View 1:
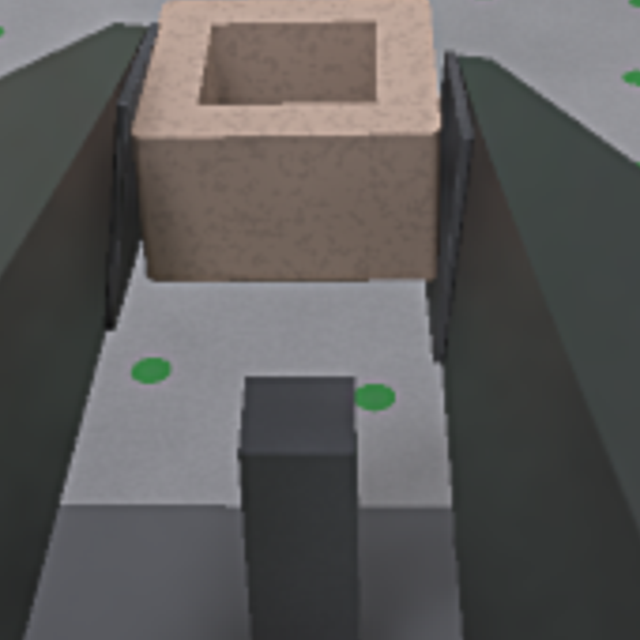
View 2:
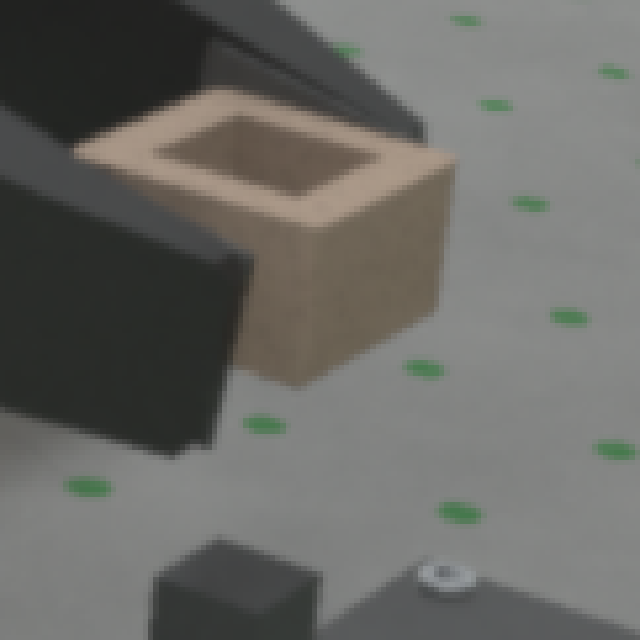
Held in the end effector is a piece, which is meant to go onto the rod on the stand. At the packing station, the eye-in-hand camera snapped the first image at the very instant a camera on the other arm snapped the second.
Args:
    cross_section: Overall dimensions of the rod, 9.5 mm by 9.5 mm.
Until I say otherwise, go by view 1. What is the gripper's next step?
It's lined up and straight, so guide it straight on.
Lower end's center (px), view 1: [296, 202]
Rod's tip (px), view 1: [298, 414]
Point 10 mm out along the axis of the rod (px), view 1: [293, 317]
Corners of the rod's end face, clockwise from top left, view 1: [245, 377], [355, 376], [354, 453], [237, 453]
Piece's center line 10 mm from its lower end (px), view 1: [291, 88]
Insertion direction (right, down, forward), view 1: [0.05, 0.89, 0.46]
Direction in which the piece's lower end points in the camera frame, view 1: [0.05, 0.89, 0.46]
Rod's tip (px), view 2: [238, 574]
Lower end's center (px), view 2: [250, 311]
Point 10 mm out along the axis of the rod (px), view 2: [251, 455]
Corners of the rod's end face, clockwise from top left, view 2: [153, 575], [218, 536], [322, 573], [259, 614]
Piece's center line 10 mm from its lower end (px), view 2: [264, 183]
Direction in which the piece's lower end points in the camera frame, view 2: [-0.10, 0.88, 0.46]
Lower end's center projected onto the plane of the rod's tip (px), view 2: [222, 574]
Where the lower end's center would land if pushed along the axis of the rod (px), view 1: [307, 421]
